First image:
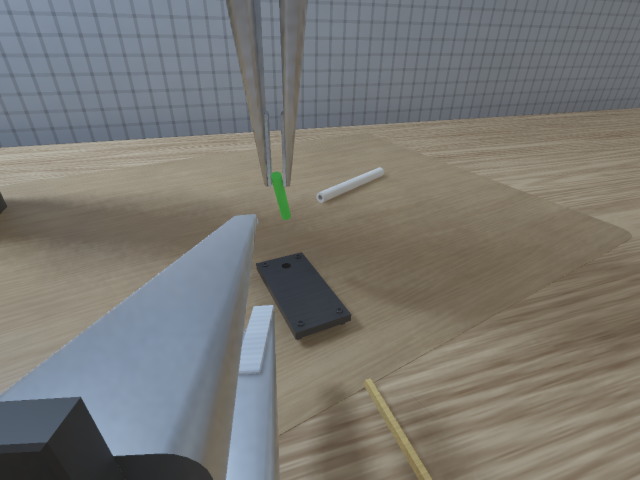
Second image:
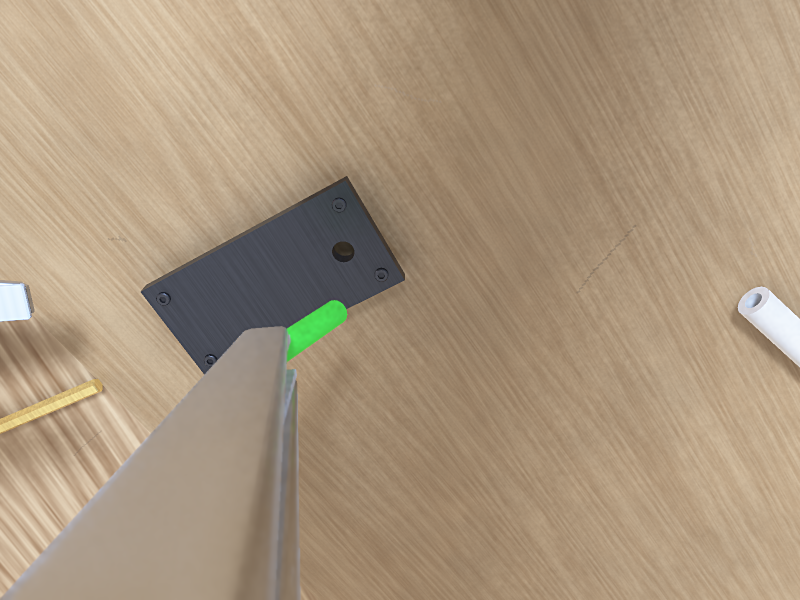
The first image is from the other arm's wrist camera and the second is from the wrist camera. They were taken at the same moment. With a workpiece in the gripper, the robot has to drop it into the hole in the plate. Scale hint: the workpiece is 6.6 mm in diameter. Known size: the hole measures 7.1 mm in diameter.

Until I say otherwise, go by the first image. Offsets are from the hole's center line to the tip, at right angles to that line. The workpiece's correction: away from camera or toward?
Toward the camera.
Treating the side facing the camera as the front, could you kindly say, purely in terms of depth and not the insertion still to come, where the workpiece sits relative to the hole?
Behind it
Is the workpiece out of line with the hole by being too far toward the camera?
No
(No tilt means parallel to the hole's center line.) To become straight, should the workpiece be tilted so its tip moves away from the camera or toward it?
It should be tilted so its tip moves toward the camera.
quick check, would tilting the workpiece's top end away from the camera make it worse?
no
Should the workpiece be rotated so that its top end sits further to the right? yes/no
yes
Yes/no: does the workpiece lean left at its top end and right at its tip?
yes
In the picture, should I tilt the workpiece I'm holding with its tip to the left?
Yes
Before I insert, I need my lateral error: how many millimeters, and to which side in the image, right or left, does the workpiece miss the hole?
1.3 mm, right
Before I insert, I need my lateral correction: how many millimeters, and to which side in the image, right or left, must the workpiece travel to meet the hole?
1.3 mm, left
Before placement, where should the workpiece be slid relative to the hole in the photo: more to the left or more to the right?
It should be slid more to the left.
